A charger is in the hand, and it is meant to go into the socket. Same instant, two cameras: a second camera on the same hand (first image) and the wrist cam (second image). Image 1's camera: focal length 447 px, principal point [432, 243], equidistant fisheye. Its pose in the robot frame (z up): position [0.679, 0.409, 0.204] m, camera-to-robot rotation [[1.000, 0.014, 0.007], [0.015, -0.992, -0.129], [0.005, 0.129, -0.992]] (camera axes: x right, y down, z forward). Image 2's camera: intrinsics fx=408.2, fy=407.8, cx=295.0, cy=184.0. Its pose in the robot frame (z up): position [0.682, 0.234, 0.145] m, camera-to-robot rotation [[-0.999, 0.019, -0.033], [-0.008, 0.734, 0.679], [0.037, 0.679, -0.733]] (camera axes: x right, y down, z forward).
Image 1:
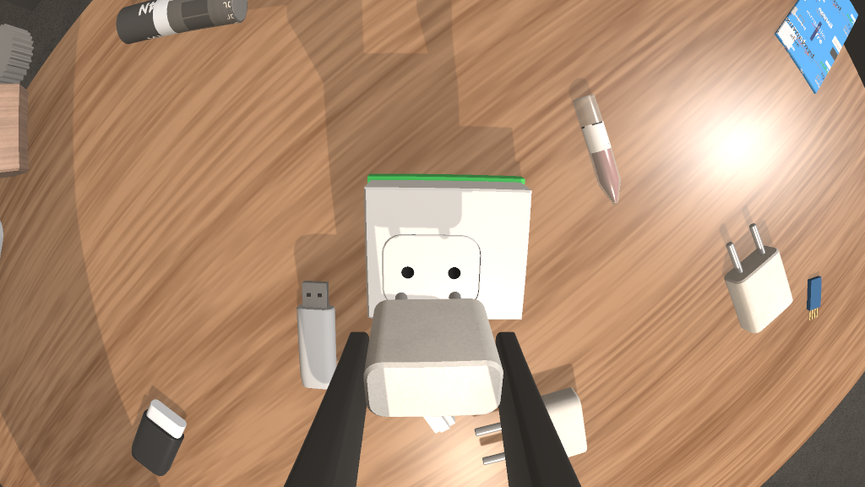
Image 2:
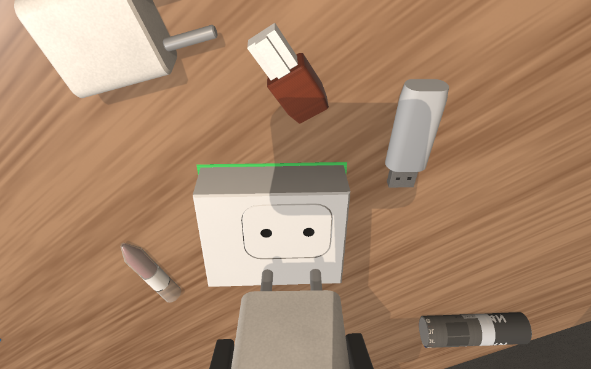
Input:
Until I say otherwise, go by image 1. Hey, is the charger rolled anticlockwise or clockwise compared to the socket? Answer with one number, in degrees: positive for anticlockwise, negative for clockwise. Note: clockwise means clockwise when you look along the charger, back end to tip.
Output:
1
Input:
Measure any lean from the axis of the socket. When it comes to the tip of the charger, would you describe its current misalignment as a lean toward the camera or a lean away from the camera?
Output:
Toward
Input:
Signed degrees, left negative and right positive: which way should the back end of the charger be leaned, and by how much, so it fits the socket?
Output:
-2°
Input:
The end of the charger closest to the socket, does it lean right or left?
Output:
It leans left.
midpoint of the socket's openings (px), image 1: [431, 272]
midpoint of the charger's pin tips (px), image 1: [428, 296]
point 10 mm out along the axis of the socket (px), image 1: [431, 281]
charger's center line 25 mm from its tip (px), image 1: [430, 333]
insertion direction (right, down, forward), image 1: [0.00, -0.27, 0.96]
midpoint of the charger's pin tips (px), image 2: [291, 272]
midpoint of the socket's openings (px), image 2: [287, 232]
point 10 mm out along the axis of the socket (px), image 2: [288, 248]
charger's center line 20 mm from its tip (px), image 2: [291, 310]
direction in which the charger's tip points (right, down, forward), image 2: [0.00, -0.50, 0.87]
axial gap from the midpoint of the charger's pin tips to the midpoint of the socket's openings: 24 mm
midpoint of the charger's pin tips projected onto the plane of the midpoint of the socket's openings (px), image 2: [289, 232]
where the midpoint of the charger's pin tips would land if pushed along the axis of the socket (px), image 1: [428, 273]
